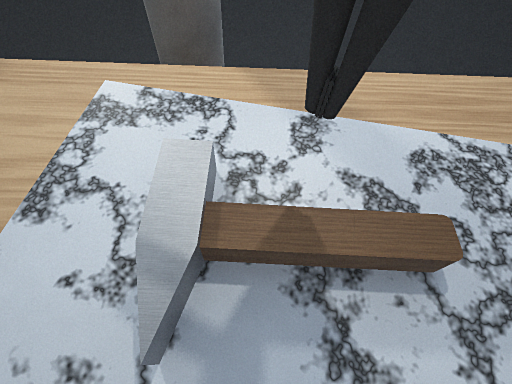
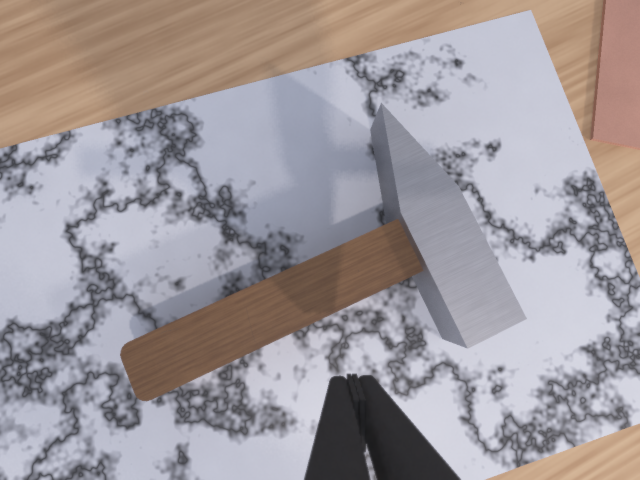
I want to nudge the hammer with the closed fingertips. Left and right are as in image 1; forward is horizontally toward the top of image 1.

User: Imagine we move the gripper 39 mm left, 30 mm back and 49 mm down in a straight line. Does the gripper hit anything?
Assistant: No.
